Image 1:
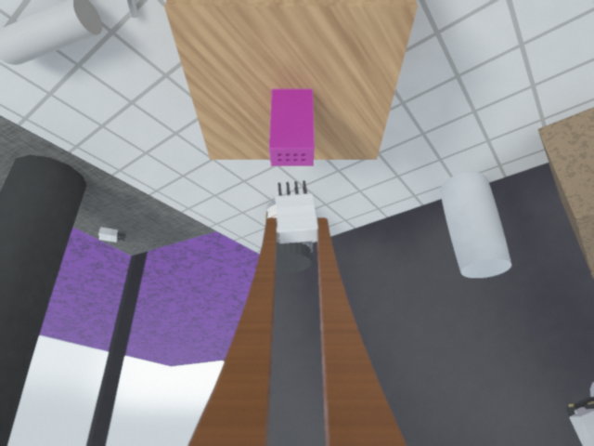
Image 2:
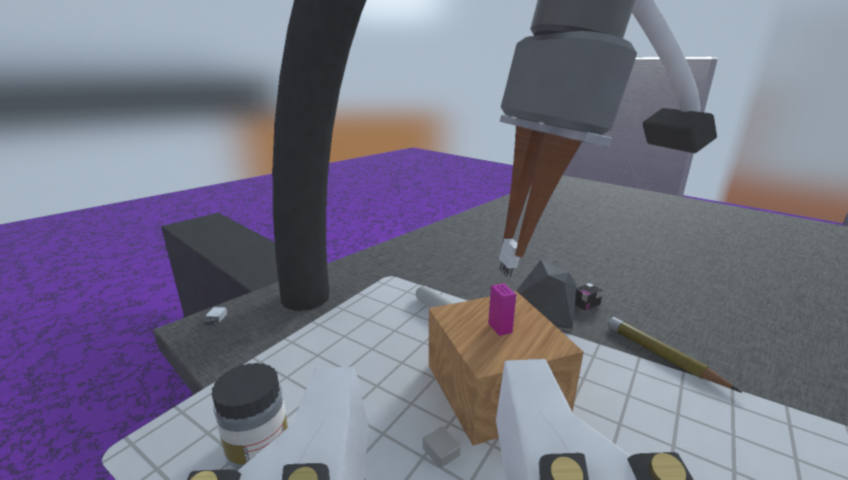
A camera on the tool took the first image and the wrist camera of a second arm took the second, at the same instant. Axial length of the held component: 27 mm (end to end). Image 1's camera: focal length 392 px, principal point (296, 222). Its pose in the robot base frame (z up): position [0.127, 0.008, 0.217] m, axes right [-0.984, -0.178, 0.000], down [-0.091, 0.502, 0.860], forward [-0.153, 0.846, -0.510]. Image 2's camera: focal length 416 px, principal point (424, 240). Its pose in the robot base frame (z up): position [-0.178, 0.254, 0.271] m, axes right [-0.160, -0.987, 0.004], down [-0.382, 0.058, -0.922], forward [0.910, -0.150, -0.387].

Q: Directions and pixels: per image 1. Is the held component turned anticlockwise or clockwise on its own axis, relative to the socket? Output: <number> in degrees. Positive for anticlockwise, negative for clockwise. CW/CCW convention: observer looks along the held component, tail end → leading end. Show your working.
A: Across its leading end, its midline runs from (278, 186) to (305, 184)
Matched to the socket, that would run from (278, 186) to (305, 184)
So it's rolled about 0°
Answer: 0

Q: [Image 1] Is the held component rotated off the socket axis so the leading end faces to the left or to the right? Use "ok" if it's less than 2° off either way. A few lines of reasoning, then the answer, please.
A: Leading end at (291, 185)
20 mm back along its center line: (296, 222)
If it were straight, that would be at (291, 225)
The difference has a component of 4.9 px to the right
At about 2.52 px/mm, that's 4.9 / 2.52 = 1.9 mm
Its tail end leans asin(1.9 / 20) = 5° that way, so its leading end points to the left
Answer: Left

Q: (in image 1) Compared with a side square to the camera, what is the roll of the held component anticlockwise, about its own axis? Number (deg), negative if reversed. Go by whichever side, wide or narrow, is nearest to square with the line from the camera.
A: -4

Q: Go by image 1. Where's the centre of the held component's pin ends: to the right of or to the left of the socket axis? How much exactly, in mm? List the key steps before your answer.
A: Leading end at (291, 185), socket at (291, 157)
Gap along the axis ≈ 15.1 mm
Pushed straight in, it lands at (291, 157)
Its miss has a component of 0.1 px to the right
Scale that way ≈ 2.25 px/mm
Offset = 0.1 / 2.25 = 0.0 mm
Answer: 0.0 mm

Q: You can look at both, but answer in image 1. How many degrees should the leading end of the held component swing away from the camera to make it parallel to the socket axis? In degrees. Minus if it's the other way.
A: -7

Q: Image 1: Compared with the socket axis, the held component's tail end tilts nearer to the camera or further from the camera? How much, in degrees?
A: Nearer, 7°
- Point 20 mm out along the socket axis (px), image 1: (291, 194)
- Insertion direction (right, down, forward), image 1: [0.00, -0.86, 0.51]
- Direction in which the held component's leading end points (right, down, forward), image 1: [-0.10, -0.78, 0.61]
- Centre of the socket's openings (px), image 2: (503, 289)
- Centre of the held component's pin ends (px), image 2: (505, 273)
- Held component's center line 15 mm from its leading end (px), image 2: (509, 256)
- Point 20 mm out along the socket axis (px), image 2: (505, 267)
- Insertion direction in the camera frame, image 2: [0.00, 0.92, 0.39]
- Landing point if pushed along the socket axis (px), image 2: (503, 289)
